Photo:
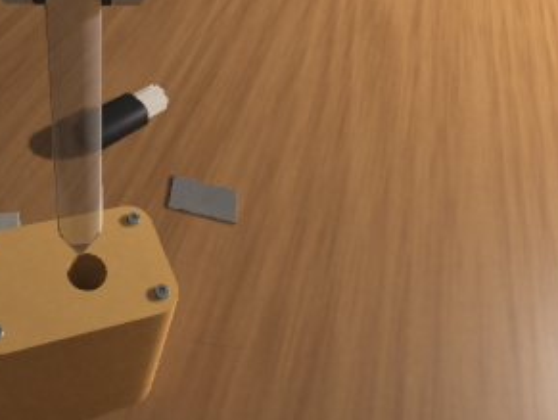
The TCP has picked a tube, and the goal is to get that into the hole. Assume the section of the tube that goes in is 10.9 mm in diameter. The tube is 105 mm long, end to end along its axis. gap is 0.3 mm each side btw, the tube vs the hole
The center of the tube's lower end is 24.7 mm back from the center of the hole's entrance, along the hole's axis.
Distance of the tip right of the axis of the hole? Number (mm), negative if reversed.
-2.6
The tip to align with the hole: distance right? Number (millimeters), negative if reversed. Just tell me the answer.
2.6
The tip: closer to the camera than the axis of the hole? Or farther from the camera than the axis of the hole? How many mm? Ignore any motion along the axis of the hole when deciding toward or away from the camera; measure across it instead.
Closer, 10.5 mm
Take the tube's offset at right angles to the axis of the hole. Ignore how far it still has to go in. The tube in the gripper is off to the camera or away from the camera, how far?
To the camera, 10.5 mm.
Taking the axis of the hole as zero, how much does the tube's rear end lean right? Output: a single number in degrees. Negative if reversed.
-7
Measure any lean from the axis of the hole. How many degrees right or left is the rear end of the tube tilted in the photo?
7° left.
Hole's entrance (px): (86, 271)
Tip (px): (80, 250)
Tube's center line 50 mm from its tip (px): (76, 102)
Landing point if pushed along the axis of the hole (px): (71, 305)
